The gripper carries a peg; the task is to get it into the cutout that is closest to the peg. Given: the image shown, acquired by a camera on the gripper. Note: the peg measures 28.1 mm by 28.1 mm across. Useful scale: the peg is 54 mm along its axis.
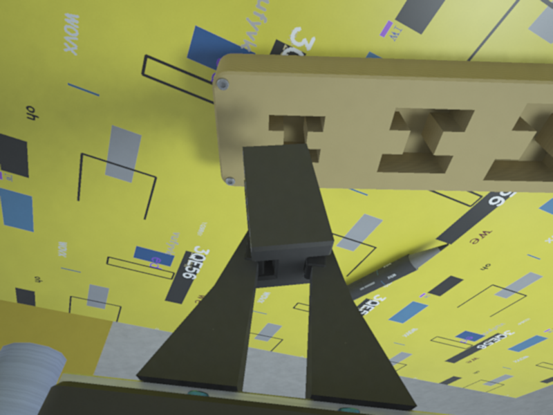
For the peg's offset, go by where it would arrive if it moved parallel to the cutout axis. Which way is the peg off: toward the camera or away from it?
Toward the camera, 5.3 mm.
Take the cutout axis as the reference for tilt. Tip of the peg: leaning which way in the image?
Left
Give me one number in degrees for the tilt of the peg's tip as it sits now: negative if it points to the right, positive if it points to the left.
+6°
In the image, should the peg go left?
No
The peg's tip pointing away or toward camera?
toward
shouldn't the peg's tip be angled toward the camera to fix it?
no
